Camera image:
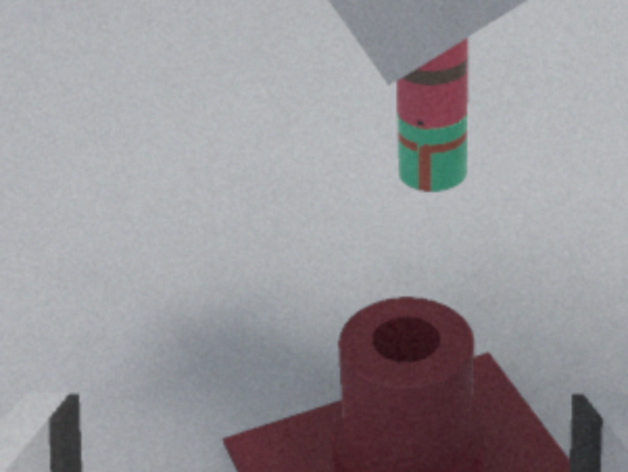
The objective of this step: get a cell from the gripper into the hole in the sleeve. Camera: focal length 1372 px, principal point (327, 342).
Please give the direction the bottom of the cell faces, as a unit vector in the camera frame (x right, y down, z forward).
[0.05, 0.76, 0.65]
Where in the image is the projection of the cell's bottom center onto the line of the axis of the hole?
(404, 217)
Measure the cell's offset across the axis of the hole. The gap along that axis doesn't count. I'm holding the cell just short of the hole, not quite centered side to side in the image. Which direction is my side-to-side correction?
Leftward.
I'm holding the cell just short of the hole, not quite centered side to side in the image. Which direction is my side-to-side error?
Rightward.
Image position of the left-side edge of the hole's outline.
(371, 339)
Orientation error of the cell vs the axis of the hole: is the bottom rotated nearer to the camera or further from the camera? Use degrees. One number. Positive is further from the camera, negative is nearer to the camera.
-1.9
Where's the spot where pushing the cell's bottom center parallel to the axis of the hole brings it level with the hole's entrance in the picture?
(432, 296)
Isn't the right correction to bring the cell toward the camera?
Yes
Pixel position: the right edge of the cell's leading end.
(465, 174)
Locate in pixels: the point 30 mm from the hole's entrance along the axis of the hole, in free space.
(403, 186)
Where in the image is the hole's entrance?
(406, 339)
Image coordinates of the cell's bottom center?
(432, 174)
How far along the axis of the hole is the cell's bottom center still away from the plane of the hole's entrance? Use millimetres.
24 mm
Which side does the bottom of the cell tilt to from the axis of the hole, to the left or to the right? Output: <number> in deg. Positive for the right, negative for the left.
0.3
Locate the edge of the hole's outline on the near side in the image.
(406, 362)
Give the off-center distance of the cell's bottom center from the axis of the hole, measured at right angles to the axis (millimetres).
11 mm
